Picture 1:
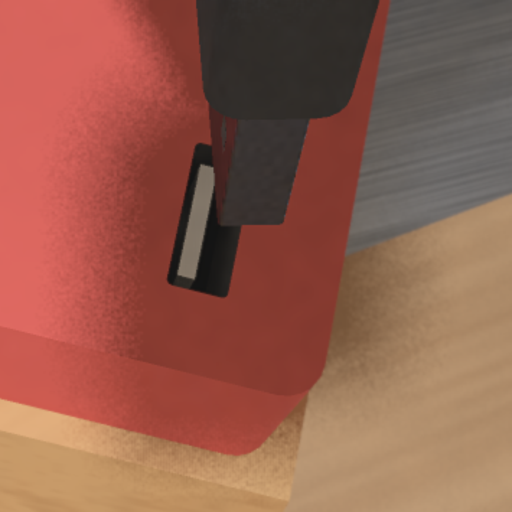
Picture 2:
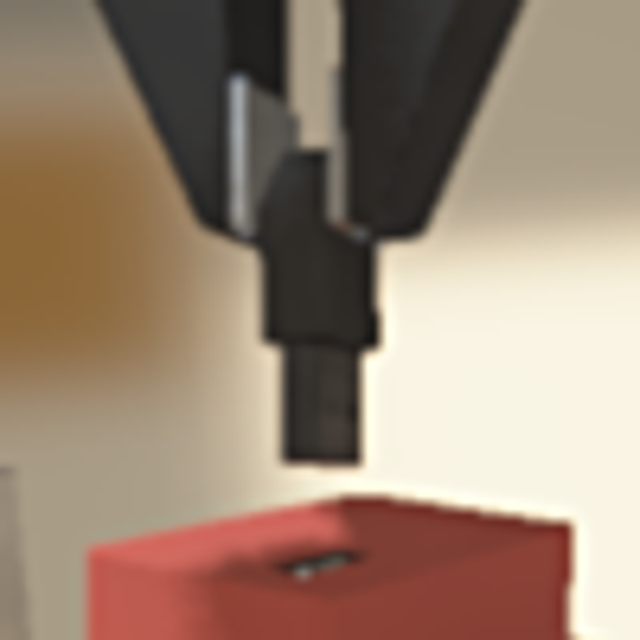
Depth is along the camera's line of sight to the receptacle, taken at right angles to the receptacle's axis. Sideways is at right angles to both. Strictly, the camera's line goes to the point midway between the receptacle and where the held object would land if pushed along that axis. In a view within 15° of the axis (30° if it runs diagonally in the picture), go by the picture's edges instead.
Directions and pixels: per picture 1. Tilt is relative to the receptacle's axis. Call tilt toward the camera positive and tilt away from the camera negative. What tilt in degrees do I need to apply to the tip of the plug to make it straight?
-6°
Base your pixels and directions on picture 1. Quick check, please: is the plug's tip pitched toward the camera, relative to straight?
Yes
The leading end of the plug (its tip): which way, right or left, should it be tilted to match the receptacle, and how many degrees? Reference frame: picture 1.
Left, 10°
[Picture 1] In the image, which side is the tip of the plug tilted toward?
Right
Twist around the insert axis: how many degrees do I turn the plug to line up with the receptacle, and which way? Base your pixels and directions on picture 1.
13°, clockwise
